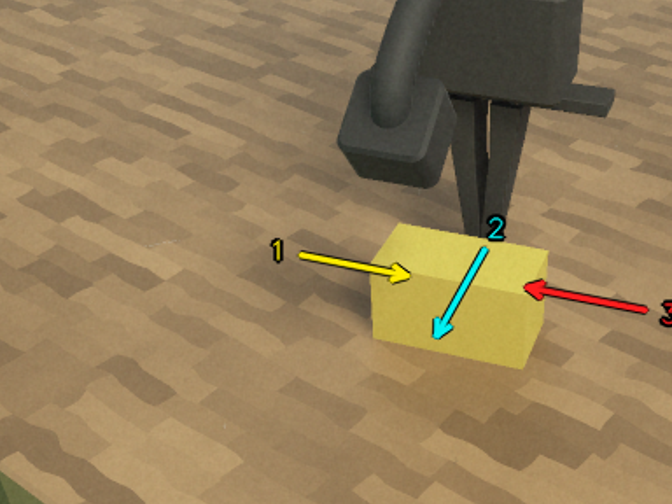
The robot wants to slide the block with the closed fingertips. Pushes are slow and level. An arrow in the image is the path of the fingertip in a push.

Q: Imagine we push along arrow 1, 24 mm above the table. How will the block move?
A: It slides along with almost no turn.
